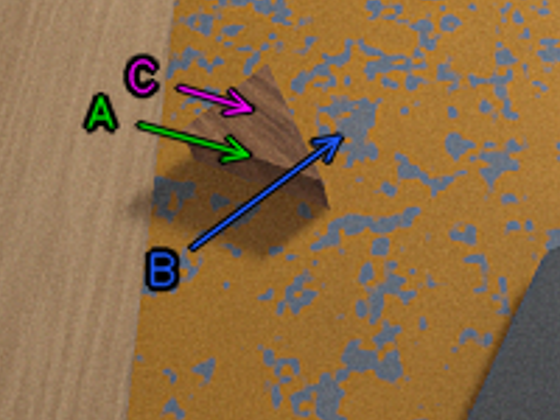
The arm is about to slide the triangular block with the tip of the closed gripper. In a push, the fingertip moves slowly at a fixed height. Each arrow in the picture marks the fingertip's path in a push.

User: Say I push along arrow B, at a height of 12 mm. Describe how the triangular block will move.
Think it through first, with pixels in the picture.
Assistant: The push goes from (192, 247) to (338, 138).
In the picture, it goes mostly right.
The center of mass is at (261, 138). Projected to the push's height, it's at (260, 134).
The push's line passes below the center of mass.
Pushing right, below the center of mass, turns it counterclockwise.
Answer: It slides, and turns counterclockwise by about 50° (seen from above).
